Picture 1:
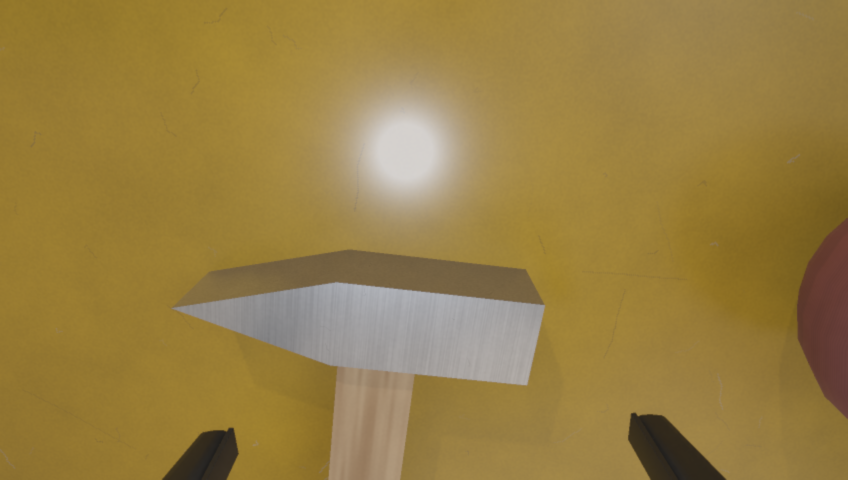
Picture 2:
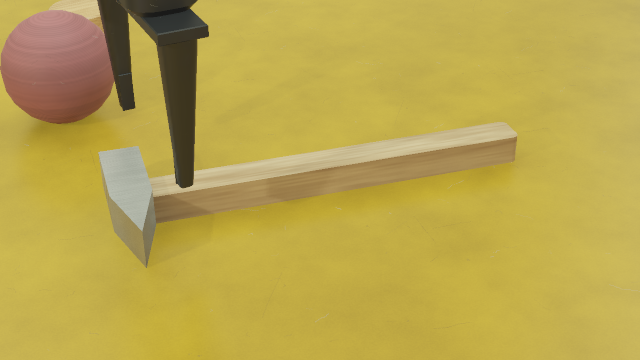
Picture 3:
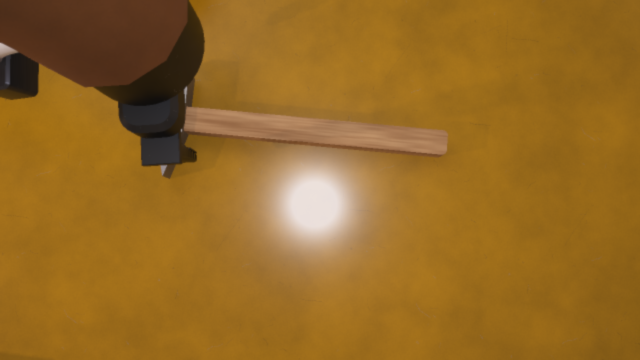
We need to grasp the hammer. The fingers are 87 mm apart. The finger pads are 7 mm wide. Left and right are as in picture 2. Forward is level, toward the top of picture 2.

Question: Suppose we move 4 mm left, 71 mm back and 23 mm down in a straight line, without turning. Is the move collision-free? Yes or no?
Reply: No
